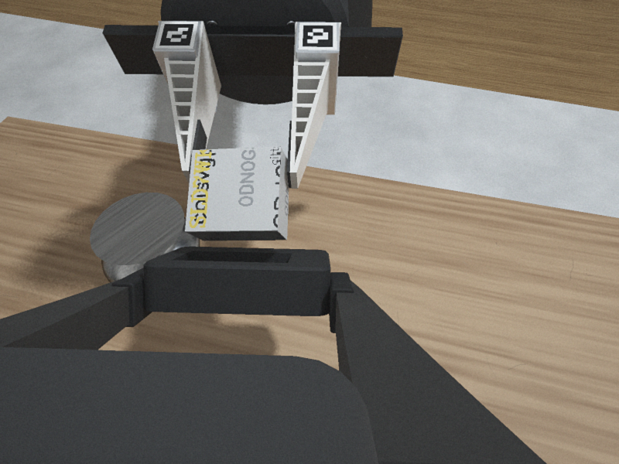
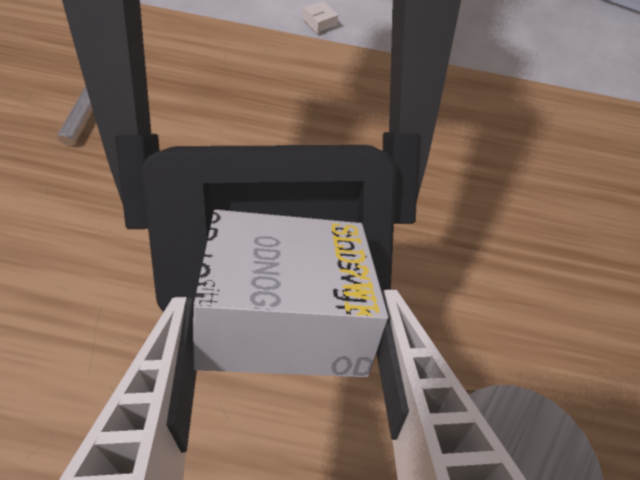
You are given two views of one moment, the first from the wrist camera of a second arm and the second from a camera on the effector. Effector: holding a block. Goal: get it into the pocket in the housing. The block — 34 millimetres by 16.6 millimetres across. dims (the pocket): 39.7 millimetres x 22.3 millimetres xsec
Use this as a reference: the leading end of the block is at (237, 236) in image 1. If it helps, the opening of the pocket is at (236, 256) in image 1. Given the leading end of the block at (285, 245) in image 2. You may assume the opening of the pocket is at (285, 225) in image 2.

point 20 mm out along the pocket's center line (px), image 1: (236, 201)
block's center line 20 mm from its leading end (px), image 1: (240, 185)
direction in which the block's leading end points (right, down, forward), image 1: [-0.02, 0.98, -0.22]
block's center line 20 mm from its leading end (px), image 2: (287, 302)
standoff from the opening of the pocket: 0.0072 m
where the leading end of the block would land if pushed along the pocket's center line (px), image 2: (285, 237)
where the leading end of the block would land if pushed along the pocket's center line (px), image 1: (237, 255)
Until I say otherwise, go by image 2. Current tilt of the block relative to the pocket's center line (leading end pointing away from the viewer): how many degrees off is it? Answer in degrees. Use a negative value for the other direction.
-18.2
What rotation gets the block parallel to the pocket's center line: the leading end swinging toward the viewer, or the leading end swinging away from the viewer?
away
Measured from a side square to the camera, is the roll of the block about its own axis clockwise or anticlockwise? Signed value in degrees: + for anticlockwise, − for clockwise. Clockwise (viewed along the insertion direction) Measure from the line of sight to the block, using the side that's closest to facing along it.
-7.8
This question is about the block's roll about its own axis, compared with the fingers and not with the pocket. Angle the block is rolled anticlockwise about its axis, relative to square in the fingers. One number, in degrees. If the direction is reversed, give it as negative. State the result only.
-7.7
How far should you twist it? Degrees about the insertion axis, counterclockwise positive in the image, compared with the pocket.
+7.6
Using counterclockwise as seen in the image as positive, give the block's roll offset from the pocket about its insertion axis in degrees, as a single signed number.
-7.6
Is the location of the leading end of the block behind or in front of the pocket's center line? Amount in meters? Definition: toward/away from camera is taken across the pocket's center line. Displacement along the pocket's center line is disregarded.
0.0030 m behind
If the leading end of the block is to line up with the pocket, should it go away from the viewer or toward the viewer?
toward
